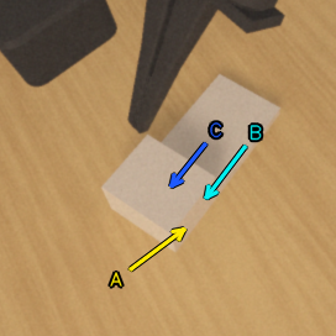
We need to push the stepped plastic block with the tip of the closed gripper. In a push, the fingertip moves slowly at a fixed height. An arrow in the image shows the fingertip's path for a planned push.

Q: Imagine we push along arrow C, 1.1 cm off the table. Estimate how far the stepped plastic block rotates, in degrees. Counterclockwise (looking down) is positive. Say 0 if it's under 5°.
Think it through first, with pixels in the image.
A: The push goes from [205, 144] to [171, 185].
In the image, it goes mostly down.
The center of mass is at [180, 172].
The push's line passes through the center of mass.
Pushing down, through the center of mass, slides it with almost no turn.
Answer: 0
